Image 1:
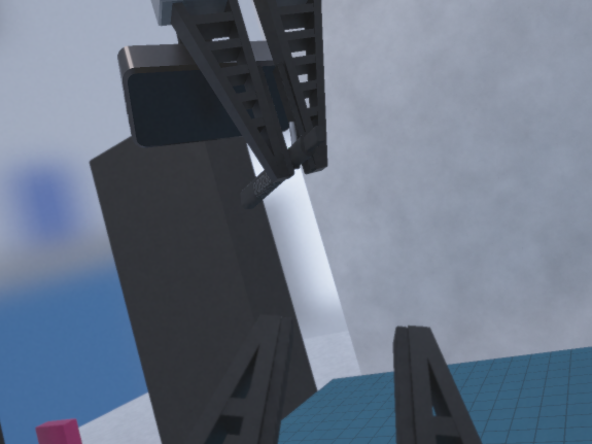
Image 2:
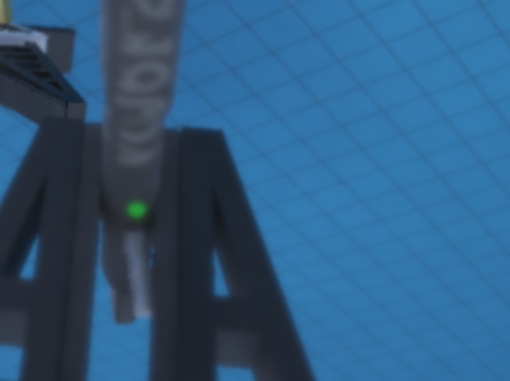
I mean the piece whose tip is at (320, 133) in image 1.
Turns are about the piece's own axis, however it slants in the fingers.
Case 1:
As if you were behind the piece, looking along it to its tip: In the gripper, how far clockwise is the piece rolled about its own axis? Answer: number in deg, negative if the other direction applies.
-11
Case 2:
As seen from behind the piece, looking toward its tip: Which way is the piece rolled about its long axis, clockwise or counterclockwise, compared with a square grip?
counterclockwise
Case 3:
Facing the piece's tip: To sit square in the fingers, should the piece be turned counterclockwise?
yes
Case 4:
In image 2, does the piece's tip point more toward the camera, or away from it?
away
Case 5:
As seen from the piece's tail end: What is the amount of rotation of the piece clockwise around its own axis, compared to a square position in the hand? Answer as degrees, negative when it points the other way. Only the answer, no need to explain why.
-11
